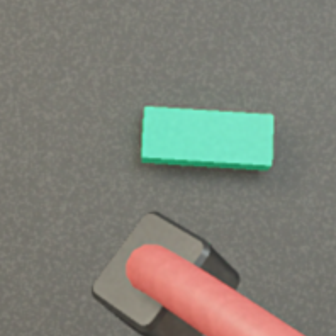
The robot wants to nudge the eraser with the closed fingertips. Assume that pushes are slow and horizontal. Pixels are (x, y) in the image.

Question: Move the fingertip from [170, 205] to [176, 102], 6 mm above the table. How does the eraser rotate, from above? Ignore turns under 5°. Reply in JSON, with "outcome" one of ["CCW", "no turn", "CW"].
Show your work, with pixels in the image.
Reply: In the image, it goes mostly up.
The center of mass is at [206, 138].
The push's line passes left of the center of mass.
Pushing up, left of the center of mass, turns it clockwise.
Answer: {"outcome": "CW"}
